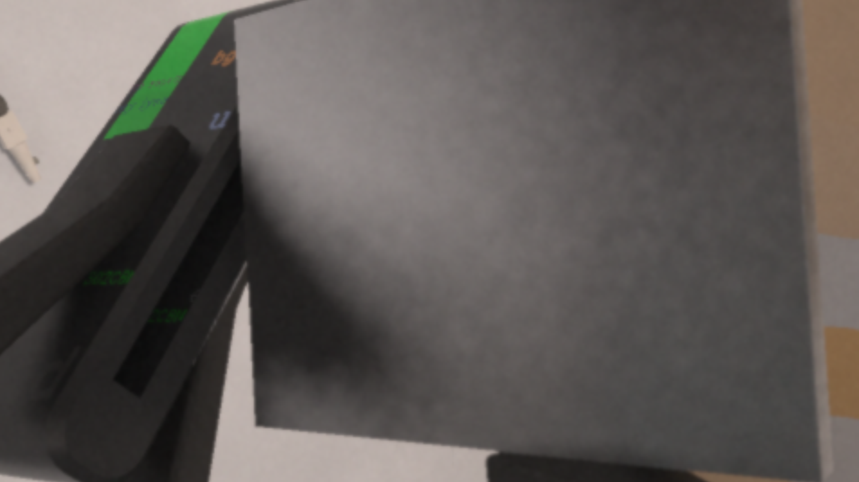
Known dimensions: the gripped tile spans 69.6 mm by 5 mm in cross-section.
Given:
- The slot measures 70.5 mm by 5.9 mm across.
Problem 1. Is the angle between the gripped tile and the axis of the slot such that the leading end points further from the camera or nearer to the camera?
further
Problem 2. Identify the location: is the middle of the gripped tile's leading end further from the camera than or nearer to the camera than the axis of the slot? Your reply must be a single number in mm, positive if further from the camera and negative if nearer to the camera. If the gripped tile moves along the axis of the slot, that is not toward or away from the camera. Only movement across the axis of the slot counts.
3
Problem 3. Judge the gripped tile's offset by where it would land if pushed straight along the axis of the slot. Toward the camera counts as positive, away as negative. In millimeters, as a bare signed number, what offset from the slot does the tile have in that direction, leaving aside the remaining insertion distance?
-3
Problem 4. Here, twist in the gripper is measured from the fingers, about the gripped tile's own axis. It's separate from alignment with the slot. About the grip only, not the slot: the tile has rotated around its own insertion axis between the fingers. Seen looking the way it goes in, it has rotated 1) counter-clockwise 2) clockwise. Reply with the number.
2
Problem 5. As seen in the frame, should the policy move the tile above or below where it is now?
Above
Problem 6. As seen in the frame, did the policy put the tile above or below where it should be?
Below
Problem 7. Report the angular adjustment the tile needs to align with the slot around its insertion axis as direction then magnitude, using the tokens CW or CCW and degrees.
CW 38.5
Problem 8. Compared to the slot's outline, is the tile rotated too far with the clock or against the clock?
against
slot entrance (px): [230, 206]
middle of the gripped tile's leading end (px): [255, 222]
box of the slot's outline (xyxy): [112, 53, 318, 398]
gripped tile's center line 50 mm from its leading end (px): [492, 200]
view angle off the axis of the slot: 43.0°
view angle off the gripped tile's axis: 40.6°
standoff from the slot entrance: 2 mm
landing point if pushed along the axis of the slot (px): [245, 222]
